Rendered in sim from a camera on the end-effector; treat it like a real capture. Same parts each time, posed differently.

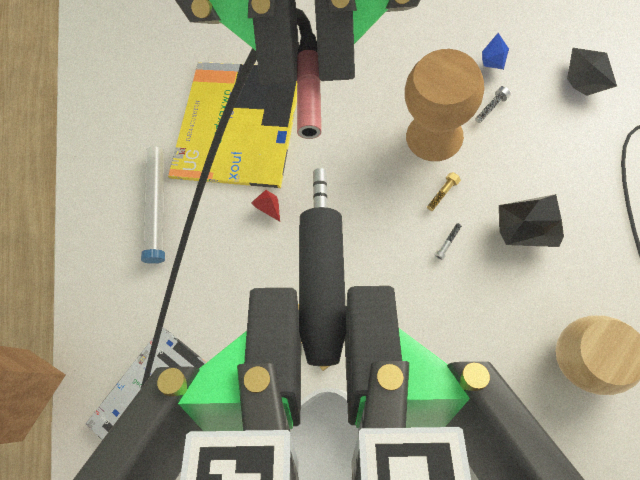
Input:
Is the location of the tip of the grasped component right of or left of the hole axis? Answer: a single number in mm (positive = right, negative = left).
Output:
2.6
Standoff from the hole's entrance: 11.3 mm

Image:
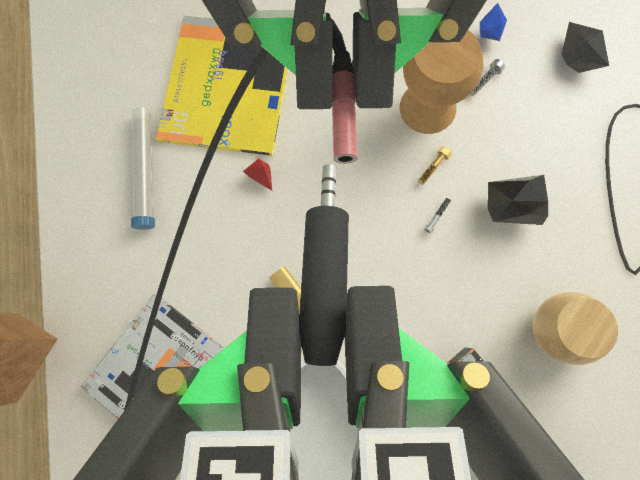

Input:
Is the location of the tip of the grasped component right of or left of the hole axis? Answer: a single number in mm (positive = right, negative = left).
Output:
-4.2
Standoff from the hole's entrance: 4.9 mm

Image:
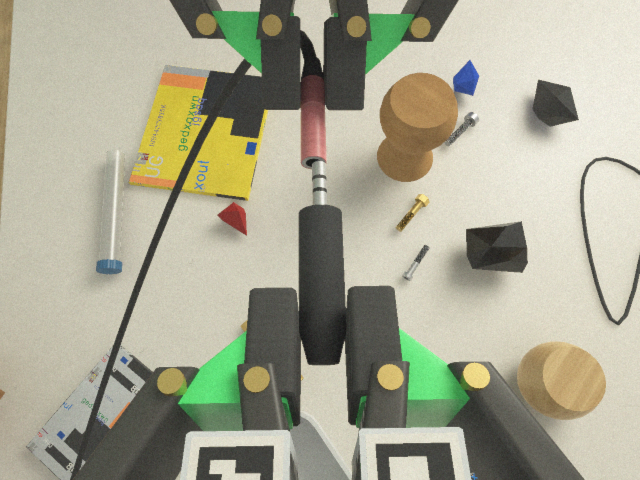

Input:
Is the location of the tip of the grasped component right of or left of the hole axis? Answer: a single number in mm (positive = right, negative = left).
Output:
1.3
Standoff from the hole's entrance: 0.2 mm

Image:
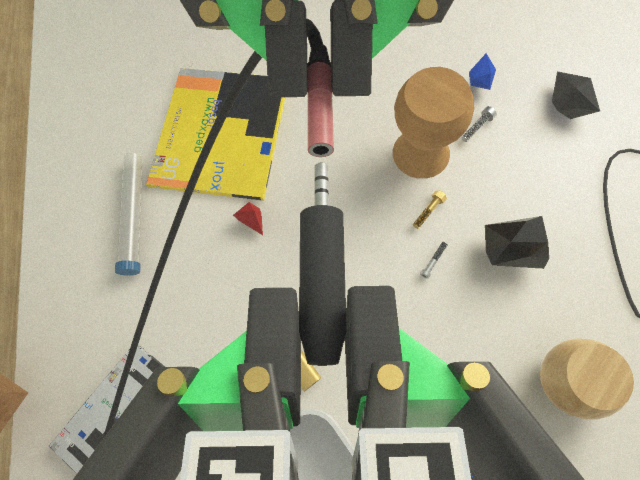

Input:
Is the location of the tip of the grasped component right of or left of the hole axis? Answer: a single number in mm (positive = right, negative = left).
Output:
0.0
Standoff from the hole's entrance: 1.8 mm

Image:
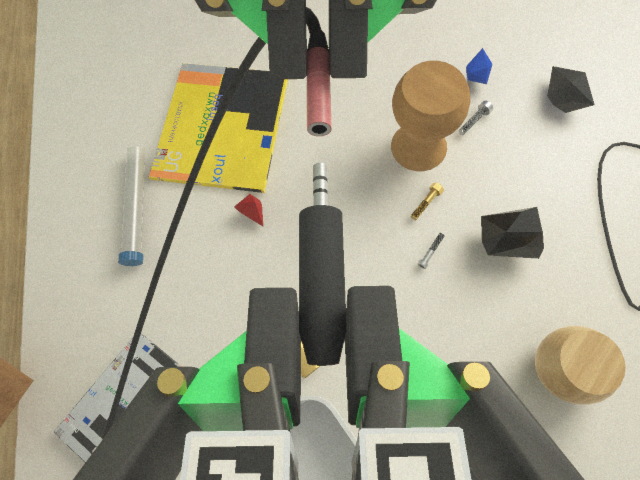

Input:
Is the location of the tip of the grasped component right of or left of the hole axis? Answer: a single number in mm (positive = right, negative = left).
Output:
0.0
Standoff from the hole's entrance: 10.7 mm

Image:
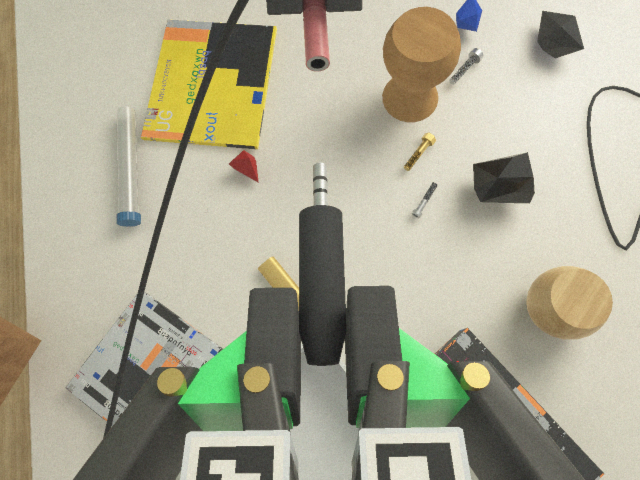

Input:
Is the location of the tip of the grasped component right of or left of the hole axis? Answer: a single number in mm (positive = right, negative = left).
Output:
-1.1
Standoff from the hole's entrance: 29.0 mm

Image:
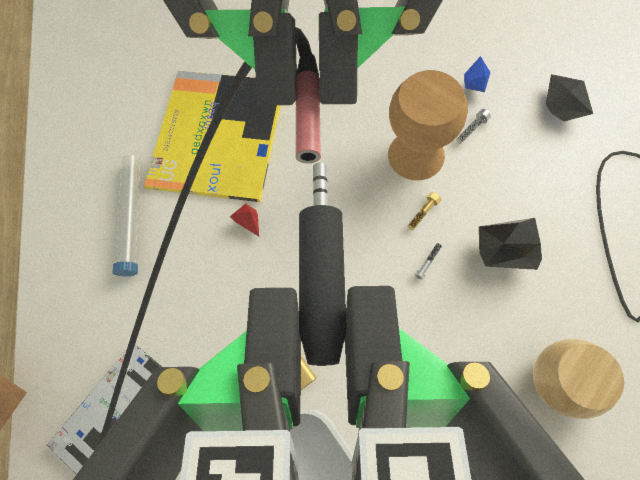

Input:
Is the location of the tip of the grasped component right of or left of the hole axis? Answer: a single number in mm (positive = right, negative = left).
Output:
3.0
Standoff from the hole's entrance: 2.4 mm

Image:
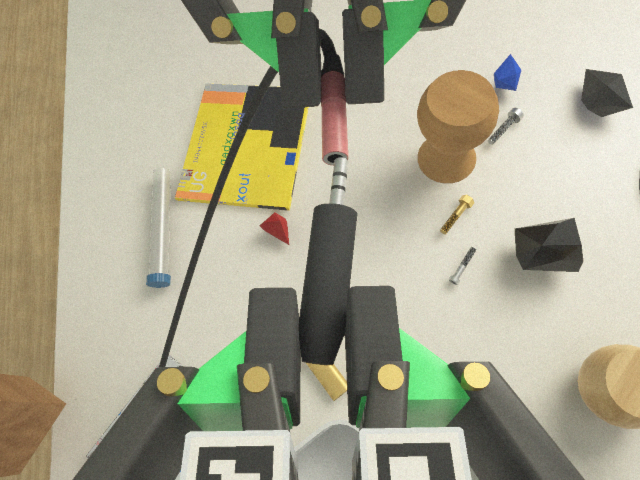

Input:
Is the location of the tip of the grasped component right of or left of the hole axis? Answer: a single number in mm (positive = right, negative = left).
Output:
1.6
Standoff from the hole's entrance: 0.4 mm
